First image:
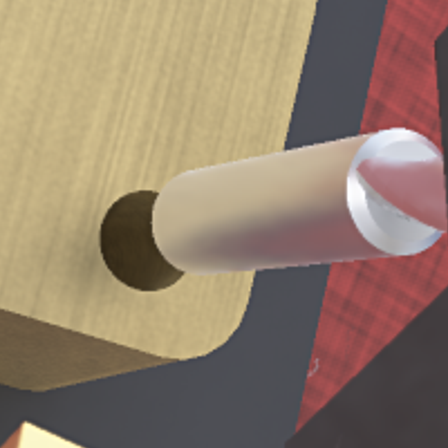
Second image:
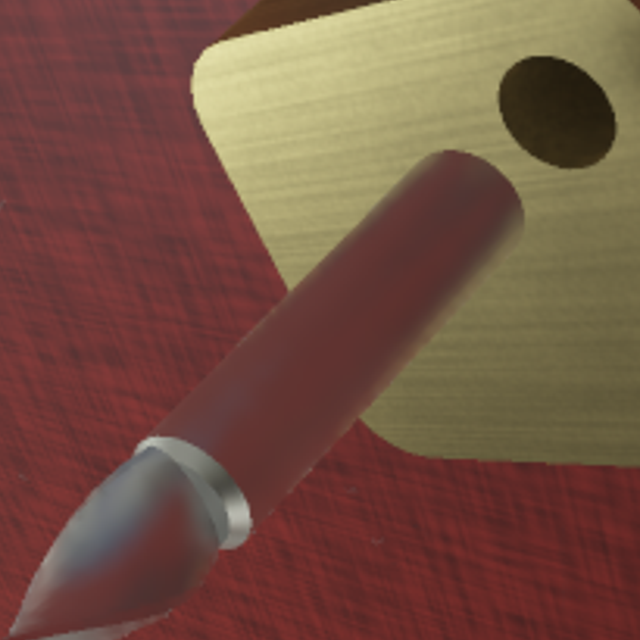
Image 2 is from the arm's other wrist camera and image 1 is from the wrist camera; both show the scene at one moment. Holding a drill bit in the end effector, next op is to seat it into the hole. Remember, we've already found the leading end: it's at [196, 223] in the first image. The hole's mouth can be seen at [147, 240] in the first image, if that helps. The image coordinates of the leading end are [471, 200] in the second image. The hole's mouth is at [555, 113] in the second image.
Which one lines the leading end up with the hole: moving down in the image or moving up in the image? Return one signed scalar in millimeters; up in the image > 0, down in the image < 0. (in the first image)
0.0

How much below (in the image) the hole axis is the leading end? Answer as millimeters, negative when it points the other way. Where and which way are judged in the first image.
0.0
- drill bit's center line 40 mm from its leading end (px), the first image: [396, 192]
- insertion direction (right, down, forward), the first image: [-0.58, 0.21, 0.78]
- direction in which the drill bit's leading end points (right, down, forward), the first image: [-0.59, 0.12, 0.80]
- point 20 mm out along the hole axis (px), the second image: [419, 251]
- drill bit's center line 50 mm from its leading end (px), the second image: [119, 568]
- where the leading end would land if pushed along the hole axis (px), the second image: [556, 114]
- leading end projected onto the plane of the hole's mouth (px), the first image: [146, 240]

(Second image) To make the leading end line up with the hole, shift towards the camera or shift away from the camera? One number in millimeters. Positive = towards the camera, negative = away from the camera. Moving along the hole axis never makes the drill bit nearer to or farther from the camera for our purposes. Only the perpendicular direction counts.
0.0

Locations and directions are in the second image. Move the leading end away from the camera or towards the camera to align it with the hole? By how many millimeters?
0.0 mm
